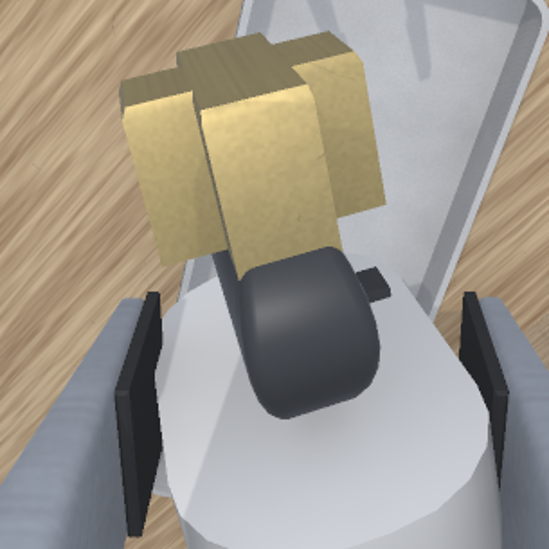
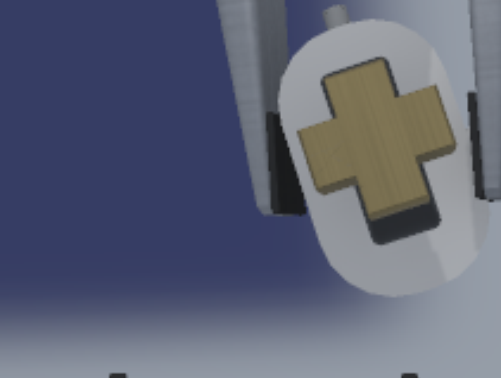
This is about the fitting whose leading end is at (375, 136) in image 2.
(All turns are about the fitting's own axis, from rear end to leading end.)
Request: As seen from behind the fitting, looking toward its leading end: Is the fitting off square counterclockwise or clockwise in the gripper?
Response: clockwise
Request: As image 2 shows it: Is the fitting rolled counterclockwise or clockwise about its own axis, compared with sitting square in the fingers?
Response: counterclockwise
